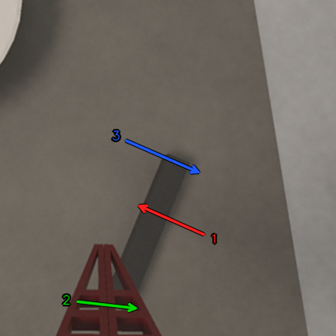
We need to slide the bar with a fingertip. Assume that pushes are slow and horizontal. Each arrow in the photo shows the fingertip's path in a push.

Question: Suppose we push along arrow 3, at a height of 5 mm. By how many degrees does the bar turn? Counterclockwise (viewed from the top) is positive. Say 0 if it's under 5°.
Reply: -28
